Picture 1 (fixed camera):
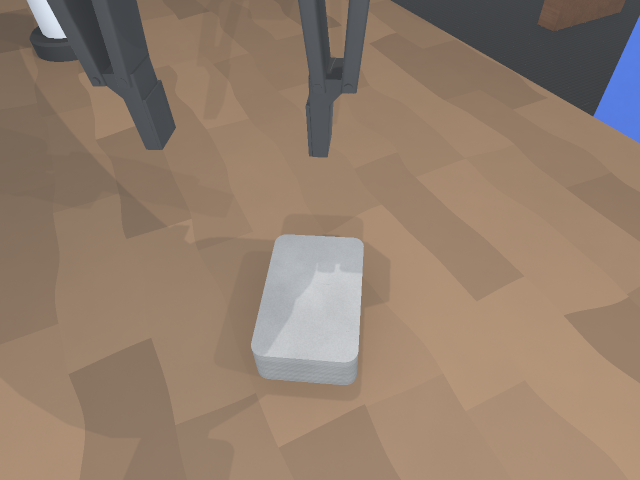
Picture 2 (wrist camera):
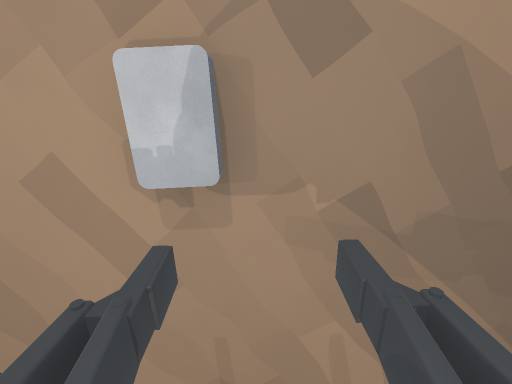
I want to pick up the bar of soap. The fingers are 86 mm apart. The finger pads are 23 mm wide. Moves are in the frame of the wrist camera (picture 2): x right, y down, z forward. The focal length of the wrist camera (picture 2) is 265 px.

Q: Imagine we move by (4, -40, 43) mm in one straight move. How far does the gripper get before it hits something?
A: About 53 mm
